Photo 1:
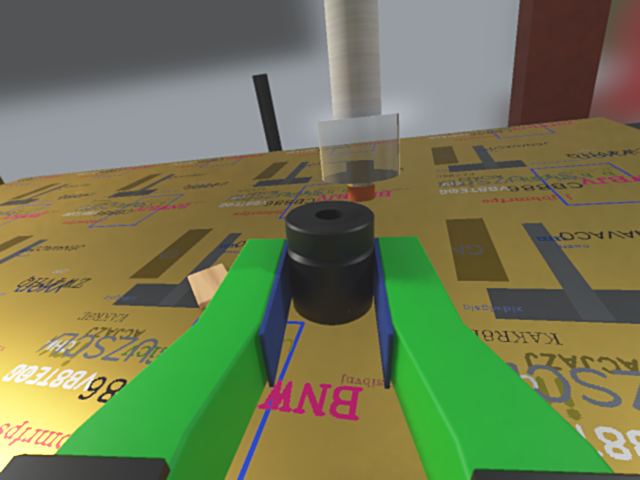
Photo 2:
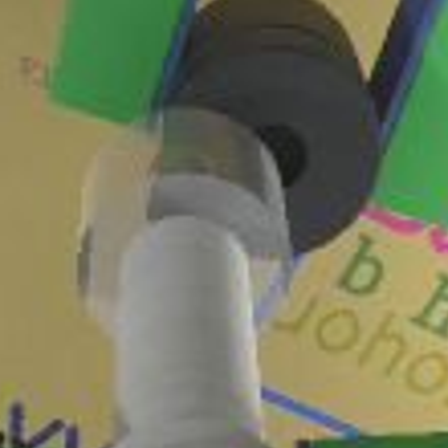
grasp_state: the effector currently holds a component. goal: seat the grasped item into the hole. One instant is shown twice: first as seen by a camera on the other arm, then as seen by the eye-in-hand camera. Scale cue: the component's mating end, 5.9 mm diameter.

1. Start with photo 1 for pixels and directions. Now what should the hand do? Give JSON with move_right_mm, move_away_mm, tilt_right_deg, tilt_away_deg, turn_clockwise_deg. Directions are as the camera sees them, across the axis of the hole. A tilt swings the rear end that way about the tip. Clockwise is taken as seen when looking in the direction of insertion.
{"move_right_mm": -7.3, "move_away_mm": -3.1, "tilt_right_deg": 3, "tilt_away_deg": -5, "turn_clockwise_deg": 0}
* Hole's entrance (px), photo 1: (329,214)
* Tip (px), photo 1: (361,198)
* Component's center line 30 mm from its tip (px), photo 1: (353,46)
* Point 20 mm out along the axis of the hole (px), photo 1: (325,118)
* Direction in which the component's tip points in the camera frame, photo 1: [0.10, 0.93, 0.34]
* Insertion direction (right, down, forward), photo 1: [0.05, 0.90, 0.43]
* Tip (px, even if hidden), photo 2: (182,174)
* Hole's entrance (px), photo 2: (271,158)
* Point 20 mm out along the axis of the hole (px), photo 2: (282,247)
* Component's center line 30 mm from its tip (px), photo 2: (186,364)
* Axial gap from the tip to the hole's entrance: 2 mm
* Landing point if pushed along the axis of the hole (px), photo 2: (182,165)
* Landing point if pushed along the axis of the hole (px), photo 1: (361,208)
